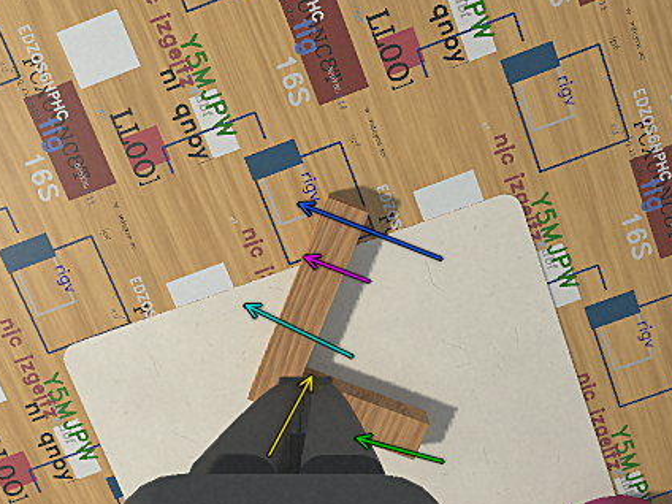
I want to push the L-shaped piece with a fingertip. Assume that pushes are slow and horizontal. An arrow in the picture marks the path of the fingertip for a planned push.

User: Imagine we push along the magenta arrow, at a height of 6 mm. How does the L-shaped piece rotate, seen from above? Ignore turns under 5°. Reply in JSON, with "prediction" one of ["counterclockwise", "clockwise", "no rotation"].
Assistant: {"prediction": "counterclockwise"}
